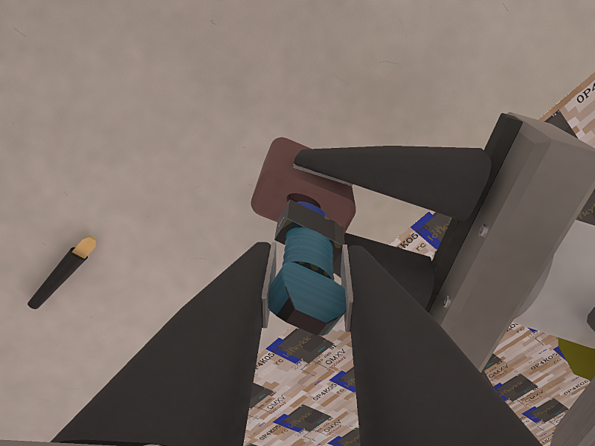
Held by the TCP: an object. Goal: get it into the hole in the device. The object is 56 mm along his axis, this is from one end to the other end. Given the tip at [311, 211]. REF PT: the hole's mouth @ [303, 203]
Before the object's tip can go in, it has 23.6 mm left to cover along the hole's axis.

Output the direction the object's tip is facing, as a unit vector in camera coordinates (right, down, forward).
[0.05, -0.50, 0.86]
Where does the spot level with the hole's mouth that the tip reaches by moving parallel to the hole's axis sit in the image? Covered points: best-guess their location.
[311, 185]
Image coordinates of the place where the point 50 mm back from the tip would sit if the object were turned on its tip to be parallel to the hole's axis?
[308, 300]
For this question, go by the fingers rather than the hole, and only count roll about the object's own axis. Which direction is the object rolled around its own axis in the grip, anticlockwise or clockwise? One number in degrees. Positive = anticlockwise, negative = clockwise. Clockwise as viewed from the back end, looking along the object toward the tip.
-27
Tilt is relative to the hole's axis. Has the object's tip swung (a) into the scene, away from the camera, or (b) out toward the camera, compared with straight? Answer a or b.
b
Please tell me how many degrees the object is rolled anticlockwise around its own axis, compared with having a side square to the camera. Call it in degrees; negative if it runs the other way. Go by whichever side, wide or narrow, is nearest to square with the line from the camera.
-27
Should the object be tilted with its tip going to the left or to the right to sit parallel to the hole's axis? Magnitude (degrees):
0°
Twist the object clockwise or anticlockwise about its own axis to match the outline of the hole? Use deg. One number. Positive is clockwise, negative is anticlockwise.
-5
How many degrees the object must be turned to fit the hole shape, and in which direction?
5° counterclockwise
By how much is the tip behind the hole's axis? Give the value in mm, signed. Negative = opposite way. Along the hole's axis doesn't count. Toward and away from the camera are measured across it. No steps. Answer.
-8.2
